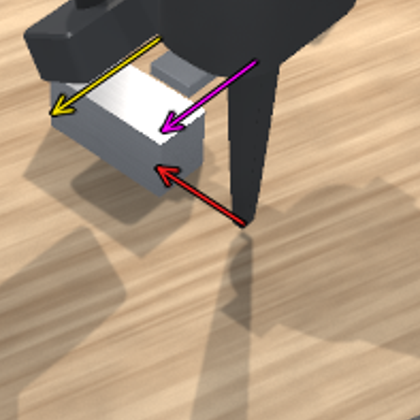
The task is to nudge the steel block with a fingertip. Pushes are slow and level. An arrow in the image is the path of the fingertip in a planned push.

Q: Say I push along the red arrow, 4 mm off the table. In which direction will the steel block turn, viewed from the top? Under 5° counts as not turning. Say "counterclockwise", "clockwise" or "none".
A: none
